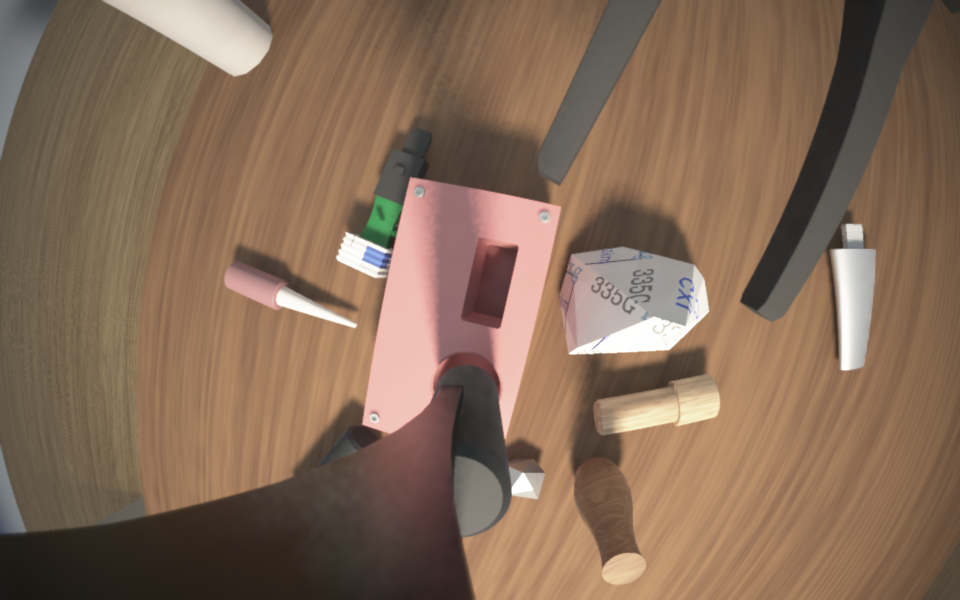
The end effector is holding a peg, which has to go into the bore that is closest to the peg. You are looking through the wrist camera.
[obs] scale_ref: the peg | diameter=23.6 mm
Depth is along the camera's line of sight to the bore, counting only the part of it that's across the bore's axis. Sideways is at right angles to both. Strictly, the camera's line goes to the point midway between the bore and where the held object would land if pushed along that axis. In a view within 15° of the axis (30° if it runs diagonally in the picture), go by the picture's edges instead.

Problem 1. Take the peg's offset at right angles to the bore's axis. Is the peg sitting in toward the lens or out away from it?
in
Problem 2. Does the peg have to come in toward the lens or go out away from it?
out
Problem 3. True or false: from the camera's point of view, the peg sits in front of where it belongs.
True
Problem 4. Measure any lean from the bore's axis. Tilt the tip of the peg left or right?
Right
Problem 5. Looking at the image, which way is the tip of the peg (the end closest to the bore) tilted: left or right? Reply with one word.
left
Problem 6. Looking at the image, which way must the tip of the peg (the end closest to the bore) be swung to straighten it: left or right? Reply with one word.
right
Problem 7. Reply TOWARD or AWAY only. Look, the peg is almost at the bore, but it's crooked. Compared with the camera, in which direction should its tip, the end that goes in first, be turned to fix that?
TOWARD
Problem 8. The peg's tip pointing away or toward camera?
away
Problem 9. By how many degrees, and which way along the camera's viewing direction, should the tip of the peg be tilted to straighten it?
4° toward the camera
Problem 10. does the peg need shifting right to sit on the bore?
no
